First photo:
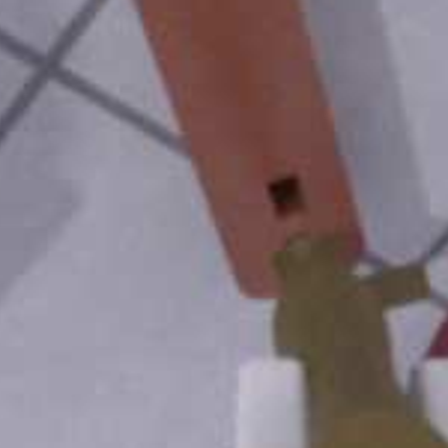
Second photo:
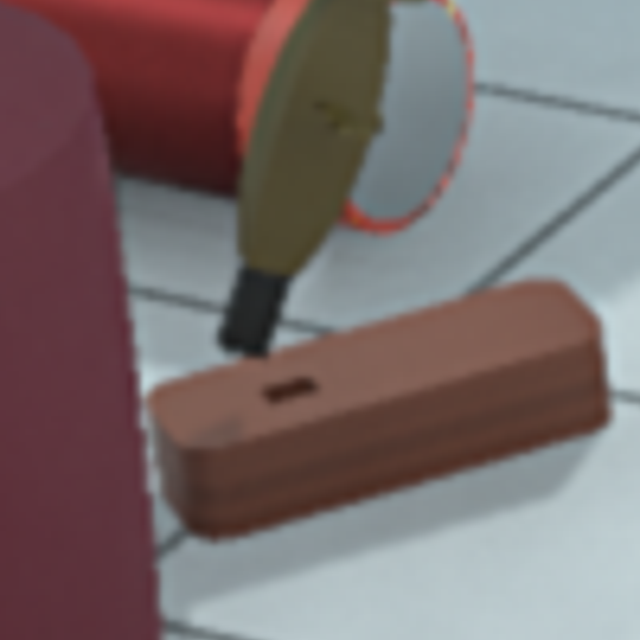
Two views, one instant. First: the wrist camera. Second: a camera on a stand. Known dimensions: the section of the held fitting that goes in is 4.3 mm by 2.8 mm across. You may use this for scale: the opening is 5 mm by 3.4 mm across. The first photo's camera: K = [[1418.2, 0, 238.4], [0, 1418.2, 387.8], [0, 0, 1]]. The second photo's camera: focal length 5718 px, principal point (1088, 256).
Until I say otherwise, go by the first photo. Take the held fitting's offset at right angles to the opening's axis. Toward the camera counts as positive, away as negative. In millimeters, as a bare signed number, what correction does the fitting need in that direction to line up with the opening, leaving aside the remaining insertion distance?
3.9

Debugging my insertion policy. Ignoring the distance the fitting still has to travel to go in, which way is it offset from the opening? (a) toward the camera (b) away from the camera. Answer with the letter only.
b

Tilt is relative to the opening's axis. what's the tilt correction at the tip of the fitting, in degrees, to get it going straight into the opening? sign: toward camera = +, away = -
+26°

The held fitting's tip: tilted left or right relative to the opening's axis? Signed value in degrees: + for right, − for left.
0

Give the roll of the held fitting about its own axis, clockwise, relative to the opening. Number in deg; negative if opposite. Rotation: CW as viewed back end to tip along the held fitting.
2

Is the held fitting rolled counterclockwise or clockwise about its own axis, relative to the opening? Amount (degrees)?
Clockwise, 2 degrees
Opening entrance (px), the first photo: (287, 197)
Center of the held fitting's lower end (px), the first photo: (301, 254)
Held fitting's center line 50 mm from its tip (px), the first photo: (347, 385)
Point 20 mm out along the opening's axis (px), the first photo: (329, 310)
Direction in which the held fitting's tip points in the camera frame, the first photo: [-0.02, -0.28, 0.96]
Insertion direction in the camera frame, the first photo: [-0.18, -0.64, 0.75]
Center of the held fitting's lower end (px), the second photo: (240, 351)
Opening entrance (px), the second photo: (288, 390)
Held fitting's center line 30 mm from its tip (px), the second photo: (336, 55)
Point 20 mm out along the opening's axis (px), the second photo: (262, 201)
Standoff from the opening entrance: 0.51 cm
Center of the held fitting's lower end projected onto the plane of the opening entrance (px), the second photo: (247, 399)
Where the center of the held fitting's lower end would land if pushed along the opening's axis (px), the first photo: (291, 227)
